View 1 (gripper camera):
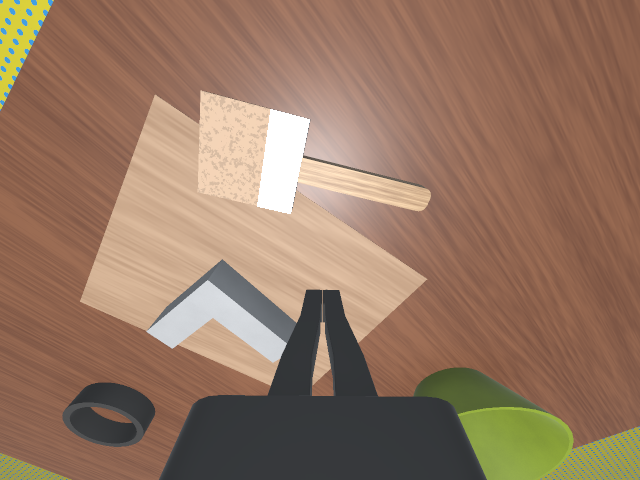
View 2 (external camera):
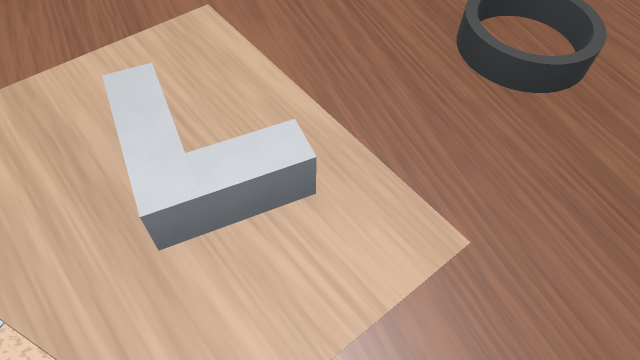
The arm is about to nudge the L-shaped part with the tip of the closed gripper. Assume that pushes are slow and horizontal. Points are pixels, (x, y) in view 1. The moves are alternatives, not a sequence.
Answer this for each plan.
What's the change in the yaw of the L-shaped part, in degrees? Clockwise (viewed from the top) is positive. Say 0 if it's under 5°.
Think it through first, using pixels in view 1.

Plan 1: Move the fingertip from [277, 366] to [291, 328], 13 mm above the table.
Center of mass: [226, 312]
Looking along the push, its line passes 63 mm right of the center of mass.
Pushing on the right turns it counterclockwise.
Answer: -21

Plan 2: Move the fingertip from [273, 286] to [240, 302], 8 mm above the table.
Center of mass: [226, 312]
Looking along the push, its line passes 2 mm left of the center of mass.
That leaves almost no lever to turn it.
Answer: 0

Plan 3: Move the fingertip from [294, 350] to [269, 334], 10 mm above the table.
Center of mass: [226, 312]
The line of the push goes through the center of mass.
That leaves almost no lever to turn it.
Answer: 0
